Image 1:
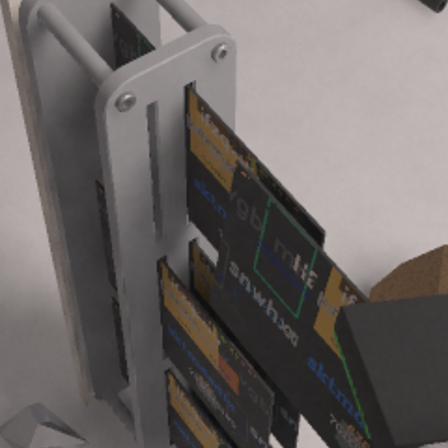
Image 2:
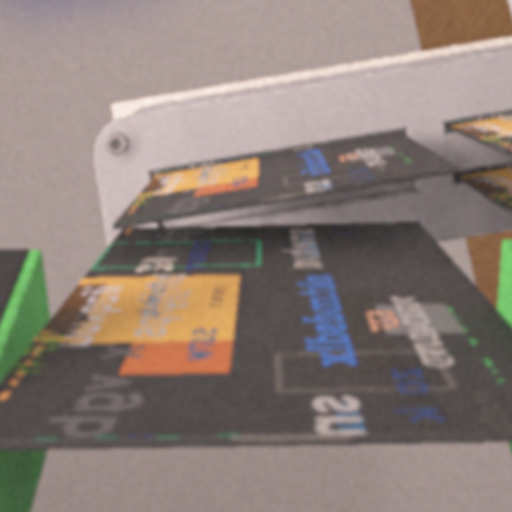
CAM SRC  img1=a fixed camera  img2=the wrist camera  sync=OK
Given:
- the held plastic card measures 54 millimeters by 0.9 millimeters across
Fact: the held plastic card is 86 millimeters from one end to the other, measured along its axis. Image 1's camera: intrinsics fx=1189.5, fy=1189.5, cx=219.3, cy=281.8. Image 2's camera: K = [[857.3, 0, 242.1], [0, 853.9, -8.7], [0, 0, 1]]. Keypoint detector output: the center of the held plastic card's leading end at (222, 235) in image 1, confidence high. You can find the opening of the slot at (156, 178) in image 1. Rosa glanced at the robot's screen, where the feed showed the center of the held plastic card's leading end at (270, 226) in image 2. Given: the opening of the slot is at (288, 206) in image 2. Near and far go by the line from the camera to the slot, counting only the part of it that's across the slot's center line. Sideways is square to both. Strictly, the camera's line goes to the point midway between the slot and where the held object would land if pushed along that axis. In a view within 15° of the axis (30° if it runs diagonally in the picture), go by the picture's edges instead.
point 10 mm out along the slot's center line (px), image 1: (178, 204)
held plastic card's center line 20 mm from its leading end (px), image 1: (272, 293)
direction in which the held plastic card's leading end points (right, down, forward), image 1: [-0.58, -0.69, 0.44]
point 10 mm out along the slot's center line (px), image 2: (289, 215)
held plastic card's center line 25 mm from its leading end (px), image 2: (271, 260)
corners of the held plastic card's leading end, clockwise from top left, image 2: (130, 227), (410, 221), (410, 226), (130, 232)
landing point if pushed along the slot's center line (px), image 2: (269, 201)
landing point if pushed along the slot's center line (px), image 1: (161, 165)
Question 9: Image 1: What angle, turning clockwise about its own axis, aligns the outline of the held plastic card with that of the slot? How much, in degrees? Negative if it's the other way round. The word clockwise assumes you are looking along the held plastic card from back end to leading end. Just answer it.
-8.0
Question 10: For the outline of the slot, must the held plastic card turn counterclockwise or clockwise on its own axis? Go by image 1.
counterclockwise
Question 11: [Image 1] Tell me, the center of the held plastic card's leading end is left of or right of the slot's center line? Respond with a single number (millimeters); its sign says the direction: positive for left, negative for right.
-3.0
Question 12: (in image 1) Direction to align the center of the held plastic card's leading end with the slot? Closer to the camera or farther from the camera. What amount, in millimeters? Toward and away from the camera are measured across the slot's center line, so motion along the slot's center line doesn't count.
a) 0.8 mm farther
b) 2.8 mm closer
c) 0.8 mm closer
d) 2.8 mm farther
d
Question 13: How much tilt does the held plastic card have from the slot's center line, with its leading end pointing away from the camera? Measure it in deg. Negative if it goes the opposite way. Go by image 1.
0.0
